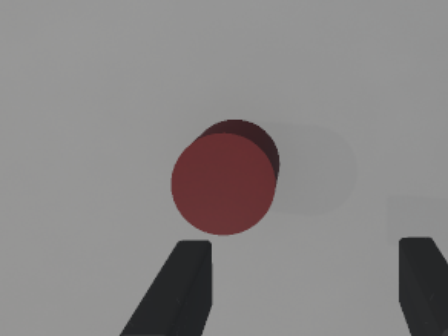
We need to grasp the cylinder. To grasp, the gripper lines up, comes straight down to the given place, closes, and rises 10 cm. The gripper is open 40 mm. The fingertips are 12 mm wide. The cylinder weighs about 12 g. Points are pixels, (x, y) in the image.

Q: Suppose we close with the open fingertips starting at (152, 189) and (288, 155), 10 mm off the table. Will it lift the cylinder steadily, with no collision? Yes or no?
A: Yes
